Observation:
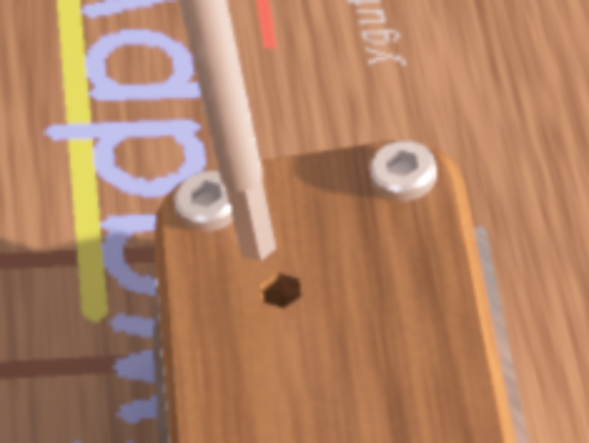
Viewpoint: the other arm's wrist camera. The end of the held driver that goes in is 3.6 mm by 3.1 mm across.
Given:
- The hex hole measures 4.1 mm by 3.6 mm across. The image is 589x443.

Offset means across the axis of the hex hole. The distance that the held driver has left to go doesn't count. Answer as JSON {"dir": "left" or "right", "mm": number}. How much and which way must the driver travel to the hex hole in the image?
{"dir": "right", "mm": 1.3}
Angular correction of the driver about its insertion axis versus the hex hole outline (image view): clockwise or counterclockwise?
clockwise
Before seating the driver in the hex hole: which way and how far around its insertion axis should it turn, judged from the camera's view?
clockwise 7.7°
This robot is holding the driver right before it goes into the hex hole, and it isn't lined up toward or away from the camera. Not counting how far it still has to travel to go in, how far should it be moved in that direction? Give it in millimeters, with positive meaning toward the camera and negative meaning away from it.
+1.3 mm
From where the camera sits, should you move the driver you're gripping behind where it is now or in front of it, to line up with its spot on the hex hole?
In front
